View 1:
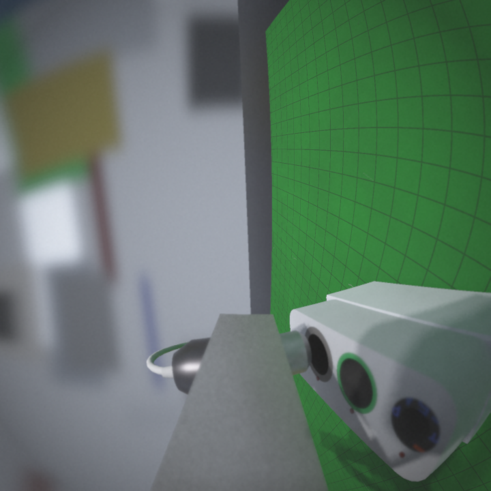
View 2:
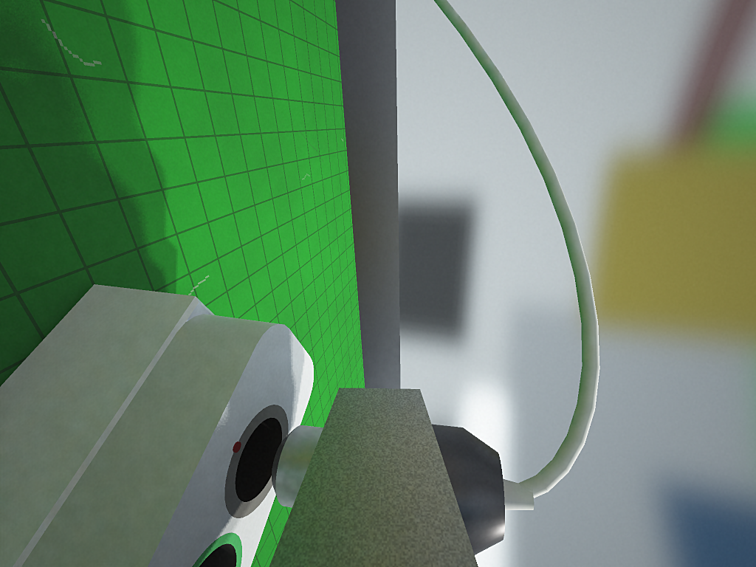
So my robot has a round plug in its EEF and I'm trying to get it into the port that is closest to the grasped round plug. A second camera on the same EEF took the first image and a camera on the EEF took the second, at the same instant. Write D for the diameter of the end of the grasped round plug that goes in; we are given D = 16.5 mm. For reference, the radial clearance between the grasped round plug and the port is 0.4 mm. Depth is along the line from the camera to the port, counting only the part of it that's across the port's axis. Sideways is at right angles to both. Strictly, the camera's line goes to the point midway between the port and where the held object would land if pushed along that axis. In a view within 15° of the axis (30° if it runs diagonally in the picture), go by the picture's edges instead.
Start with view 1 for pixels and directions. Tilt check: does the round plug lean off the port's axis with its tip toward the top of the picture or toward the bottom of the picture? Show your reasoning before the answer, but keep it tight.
Tip at (305, 349)
30 mm back along its center line: (225, 366)
If it were straight, that would be at (225, 368)
The difference has a component of 2.2 px toward the top of the picture
At about 2.73 px/mm, that's 2.2 / 2.73 = 0.8 mm
Its back end leans asin(0.8 / 30) = 2° that way, so its tip points toward the bottom of the picture
Final answer: down
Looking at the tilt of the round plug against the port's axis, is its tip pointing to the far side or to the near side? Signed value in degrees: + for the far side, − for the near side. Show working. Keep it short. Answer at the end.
If it were straight, the round plug would be seen about 69° from end-on
It's seen about 74° from end-on
Its back end leans 74 - 69 = 5° to the far side, so its tip points to the near side
Final answer: -5
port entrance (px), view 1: (317, 354)
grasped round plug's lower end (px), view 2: (285, 462)
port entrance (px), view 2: (261, 457)
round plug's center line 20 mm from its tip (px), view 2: (367, 474)
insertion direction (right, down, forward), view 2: [-0.96, -0.09, 0.26]
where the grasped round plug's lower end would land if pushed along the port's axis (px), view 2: (268, 457)
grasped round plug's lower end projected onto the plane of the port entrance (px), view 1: (316, 346)
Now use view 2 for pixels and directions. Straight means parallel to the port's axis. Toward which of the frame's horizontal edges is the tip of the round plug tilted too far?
Toward the bottom edge
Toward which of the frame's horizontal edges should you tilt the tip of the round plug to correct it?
Toward the top edge
